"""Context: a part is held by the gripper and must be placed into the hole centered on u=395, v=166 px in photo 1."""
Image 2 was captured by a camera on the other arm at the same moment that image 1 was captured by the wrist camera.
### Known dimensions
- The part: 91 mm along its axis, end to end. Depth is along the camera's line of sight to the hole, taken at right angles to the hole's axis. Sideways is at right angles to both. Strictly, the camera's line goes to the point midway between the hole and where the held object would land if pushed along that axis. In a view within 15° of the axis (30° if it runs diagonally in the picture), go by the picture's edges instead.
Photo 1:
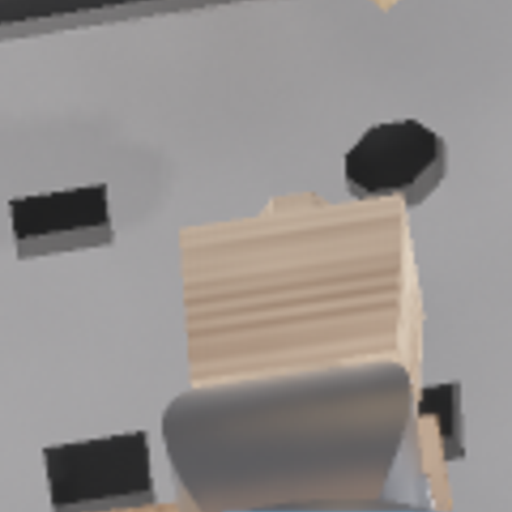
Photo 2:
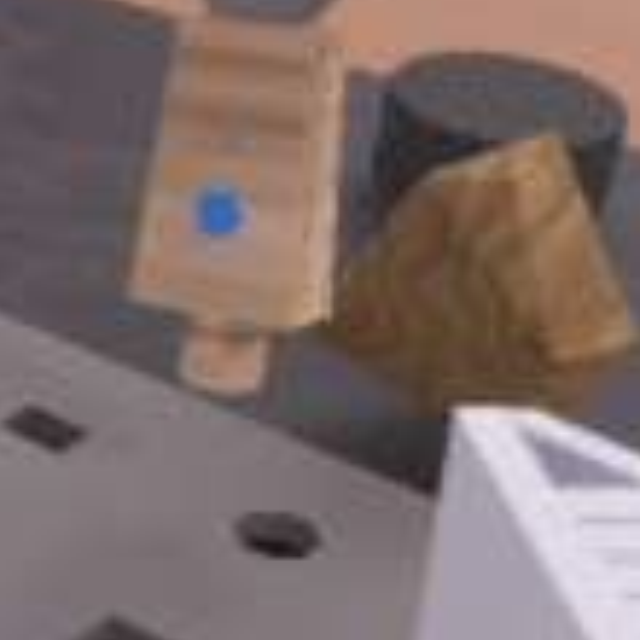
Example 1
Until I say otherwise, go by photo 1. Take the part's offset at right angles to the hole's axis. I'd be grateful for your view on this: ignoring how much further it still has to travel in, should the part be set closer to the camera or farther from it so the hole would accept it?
farther

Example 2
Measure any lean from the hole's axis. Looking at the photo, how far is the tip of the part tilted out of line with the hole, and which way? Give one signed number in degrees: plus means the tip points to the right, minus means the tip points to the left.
6°

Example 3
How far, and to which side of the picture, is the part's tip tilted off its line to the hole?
6° to the right

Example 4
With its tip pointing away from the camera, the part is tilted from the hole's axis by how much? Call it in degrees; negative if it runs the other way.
15

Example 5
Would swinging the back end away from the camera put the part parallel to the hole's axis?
Yes
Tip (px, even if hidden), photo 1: (300, 237)
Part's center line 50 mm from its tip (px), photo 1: (303, 467)
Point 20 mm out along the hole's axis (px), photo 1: (445, 274)
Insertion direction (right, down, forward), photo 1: [-0.08, -0.49, 0.87]
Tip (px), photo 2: (220, 383)
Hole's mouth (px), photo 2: (276, 534)
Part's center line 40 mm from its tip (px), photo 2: (262, 34)
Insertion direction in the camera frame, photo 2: [-0.07, 0.82, 0.57]
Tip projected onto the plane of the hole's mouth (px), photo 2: (202, 485)
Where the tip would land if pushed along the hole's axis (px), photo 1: (272, 161)
